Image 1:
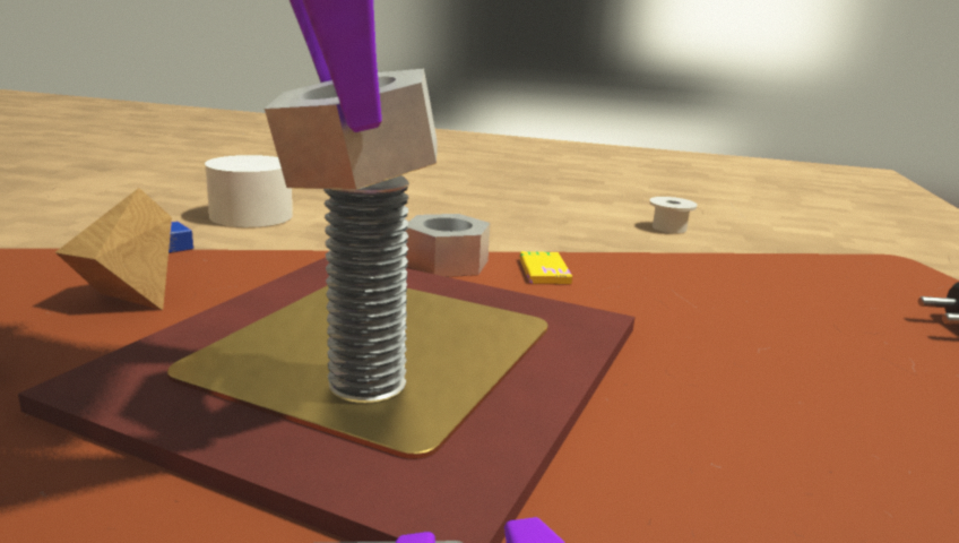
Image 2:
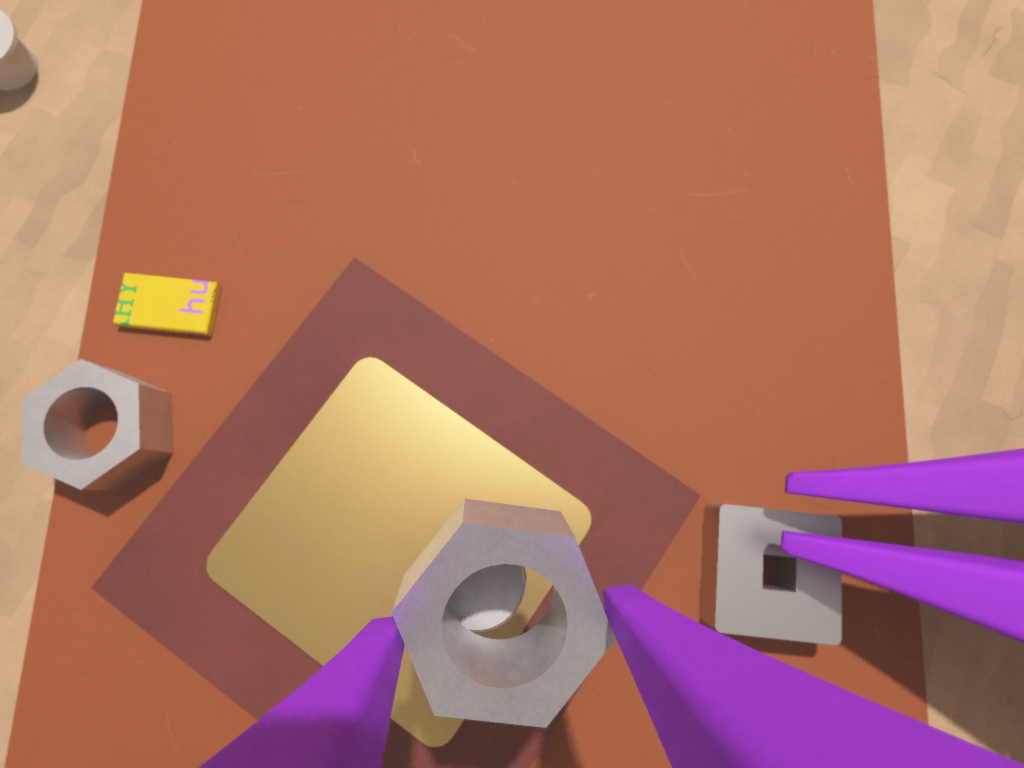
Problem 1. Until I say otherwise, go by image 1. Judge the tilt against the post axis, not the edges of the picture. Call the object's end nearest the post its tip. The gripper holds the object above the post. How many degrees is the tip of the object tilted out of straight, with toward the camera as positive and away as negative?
-3°
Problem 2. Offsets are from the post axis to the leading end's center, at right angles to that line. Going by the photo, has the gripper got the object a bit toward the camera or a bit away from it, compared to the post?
A bit toward the camera, 5.7 mm.
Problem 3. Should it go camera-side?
No.
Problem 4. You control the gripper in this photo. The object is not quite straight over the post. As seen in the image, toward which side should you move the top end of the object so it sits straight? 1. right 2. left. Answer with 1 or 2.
1
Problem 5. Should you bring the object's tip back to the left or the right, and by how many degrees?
The left, 12°
